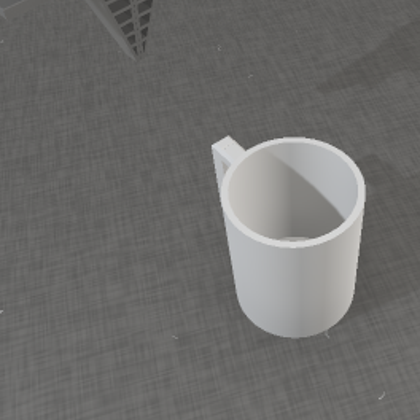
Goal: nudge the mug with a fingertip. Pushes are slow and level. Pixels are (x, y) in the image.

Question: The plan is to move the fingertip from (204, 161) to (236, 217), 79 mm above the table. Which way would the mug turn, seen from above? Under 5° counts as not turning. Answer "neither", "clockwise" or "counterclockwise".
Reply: counterclockwise
